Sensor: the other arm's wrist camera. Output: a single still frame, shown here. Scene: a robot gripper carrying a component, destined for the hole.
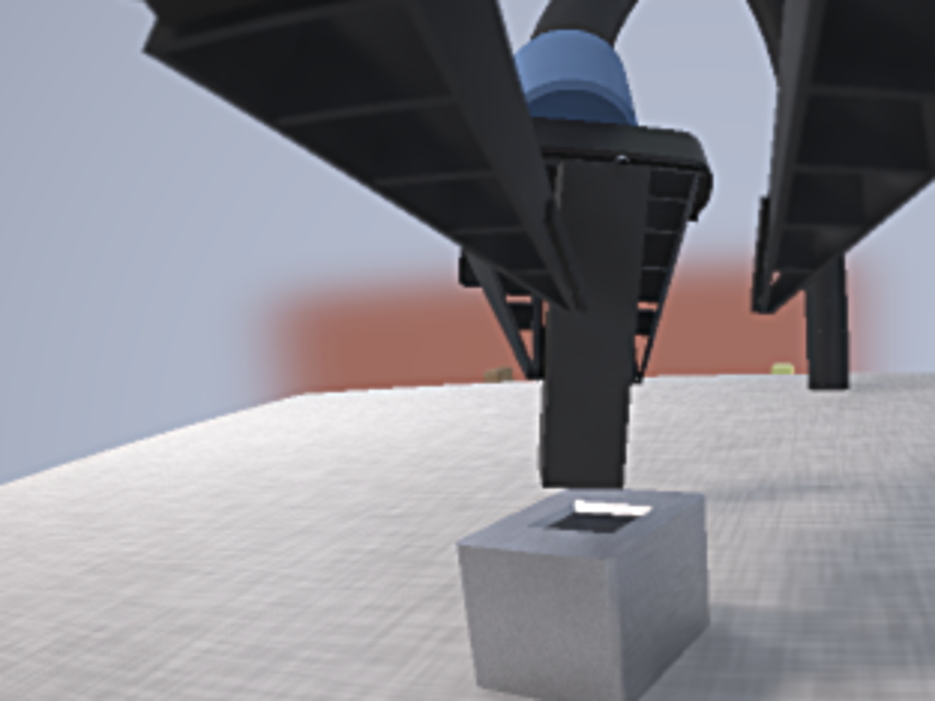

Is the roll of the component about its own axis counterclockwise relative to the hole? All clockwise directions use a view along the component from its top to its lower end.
Yes
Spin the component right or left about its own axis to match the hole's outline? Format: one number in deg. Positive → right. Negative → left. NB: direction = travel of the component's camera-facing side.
-36
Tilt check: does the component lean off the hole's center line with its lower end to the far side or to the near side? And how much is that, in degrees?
Far side, 4°
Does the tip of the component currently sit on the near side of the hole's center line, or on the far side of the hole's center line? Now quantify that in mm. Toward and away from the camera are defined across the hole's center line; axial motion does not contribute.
Hard to tell from this view: probably between 16 mm to the near side and 3 mm to the near side. I'd look again from closer, or from another side.
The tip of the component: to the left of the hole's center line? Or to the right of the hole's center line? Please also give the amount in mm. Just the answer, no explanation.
Left, 3 mm
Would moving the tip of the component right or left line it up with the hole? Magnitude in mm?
Right, 3 mm
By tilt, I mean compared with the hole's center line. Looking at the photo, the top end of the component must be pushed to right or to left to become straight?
left
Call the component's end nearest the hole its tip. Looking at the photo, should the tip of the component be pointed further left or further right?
It should be pointed further right.
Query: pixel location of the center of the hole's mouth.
(591, 516)
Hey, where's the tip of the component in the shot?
(579, 477)
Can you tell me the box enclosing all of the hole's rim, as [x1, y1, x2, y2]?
[536, 504, 645, 531]
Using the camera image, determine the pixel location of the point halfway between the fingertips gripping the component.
(585, 376)
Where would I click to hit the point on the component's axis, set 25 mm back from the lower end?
(584, 387)
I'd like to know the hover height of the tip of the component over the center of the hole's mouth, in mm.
13 mm
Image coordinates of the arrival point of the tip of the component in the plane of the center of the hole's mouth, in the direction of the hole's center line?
(582, 522)
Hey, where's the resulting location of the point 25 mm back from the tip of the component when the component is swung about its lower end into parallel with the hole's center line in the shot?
(572, 386)
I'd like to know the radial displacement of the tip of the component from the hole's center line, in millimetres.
6 mm
